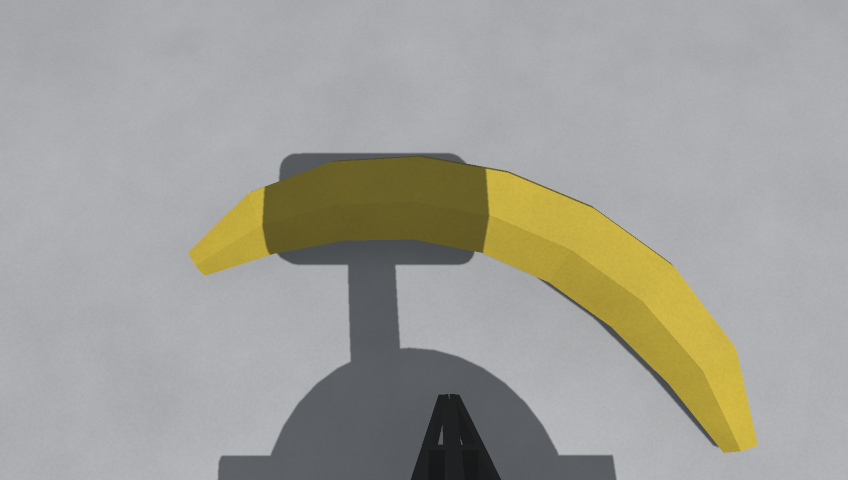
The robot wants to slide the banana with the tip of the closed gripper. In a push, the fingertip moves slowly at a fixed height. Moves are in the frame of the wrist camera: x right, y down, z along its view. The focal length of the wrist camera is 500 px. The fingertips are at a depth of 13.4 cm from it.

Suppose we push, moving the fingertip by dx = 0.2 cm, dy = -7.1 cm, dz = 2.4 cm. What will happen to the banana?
It slides, and turns clockwise by about 15° (seen from above).
